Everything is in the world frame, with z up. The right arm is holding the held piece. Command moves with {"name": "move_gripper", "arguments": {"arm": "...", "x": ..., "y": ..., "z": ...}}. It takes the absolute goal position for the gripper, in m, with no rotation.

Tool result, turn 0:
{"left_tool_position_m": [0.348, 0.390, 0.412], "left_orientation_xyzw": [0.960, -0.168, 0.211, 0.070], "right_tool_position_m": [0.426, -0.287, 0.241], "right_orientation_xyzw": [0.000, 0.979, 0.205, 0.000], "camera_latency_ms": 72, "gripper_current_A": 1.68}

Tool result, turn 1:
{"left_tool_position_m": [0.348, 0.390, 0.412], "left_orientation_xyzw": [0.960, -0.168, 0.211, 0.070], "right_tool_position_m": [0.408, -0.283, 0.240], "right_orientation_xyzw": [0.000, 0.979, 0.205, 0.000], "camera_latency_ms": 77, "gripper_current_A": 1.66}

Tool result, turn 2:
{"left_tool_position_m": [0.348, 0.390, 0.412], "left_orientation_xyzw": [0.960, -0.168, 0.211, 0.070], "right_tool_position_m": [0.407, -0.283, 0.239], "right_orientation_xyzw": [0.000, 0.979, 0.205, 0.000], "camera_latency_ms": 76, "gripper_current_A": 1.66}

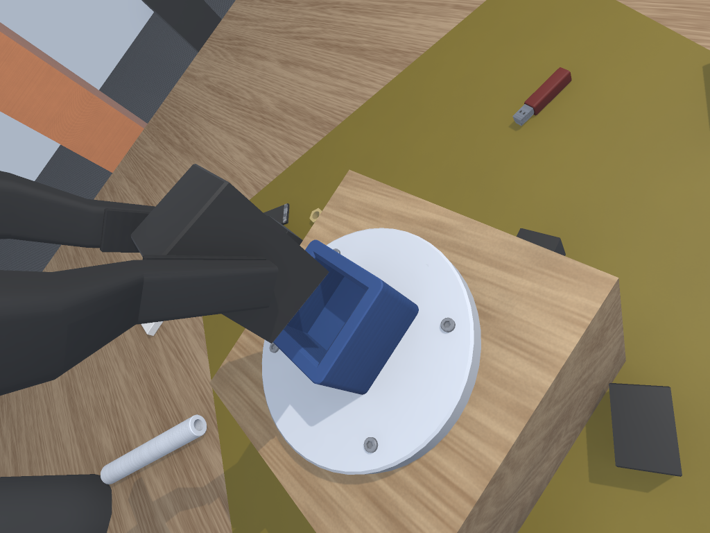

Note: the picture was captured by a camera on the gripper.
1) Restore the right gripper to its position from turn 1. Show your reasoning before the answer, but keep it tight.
Now at [0.407, -0.283, 0.239]
Move by [0.001, 0.000, 0.001]
x: 0.407 + 0.001 = 0.408
y: -0.283 + 0.000 = -0.283
z: 0.239 + 0.001 = 0.240
So: {"name": "move_gripper", "arguments": {"arm": "right", "x": 0.408, "y": -0.283, "z": 0.240}}
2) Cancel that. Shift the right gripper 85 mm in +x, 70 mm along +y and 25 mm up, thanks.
{"name": "move_gripper", "arguments": {"arm": "right", "x": 0.492, "y": -0.213, "z": 0.264}}
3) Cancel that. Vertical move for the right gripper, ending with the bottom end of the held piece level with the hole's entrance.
{"name": "move_gripper", "arguments": {"arm": "right", "x": 0.407, "y": -0.283, "z": 0.223}}
